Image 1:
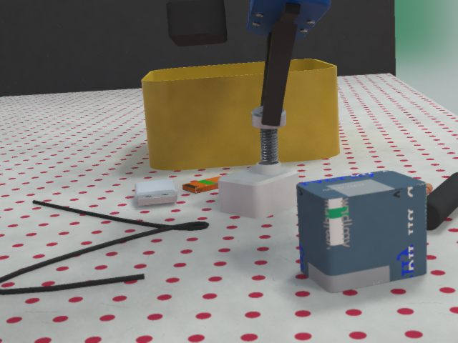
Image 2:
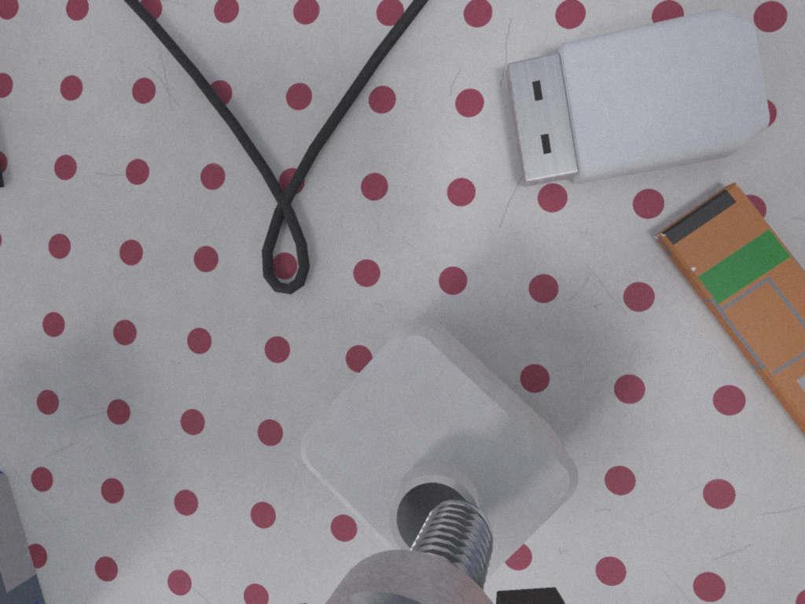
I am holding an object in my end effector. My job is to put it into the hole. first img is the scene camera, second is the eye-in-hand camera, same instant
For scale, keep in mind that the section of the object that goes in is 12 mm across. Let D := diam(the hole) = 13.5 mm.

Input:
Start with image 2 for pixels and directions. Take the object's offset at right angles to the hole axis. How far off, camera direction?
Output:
0.6 mm too far from the camera.
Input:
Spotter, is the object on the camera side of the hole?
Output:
No
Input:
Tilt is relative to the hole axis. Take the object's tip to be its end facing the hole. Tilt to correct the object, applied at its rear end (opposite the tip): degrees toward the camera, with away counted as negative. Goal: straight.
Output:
2.6°
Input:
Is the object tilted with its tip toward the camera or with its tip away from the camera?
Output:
It's tilted 2.6° with its tip toward the camera.
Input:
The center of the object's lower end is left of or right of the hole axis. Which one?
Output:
Right
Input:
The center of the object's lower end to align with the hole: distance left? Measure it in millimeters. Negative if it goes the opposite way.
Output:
+4.6
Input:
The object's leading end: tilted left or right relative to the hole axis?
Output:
Right
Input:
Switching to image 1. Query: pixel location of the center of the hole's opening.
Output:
(268, 162)
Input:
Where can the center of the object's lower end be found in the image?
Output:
(269, 159)
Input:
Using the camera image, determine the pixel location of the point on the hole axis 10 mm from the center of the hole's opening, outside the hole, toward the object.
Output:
(267, 147)
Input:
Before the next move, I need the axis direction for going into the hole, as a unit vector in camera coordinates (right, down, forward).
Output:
[0.07, 0.97, 0.21]
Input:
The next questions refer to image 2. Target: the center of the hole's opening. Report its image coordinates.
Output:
(434, 520)
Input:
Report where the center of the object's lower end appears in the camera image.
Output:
(460, 531)
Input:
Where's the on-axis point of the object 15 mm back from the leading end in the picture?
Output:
(439, 586)
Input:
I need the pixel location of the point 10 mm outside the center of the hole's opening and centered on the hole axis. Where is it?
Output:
(429, 552)
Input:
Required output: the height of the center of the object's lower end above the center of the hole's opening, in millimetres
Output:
1.2 mm
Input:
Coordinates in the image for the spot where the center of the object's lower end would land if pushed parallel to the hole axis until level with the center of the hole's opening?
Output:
(460, 527)
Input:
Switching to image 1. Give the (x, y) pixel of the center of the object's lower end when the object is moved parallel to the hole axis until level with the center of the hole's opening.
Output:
(269, 161)
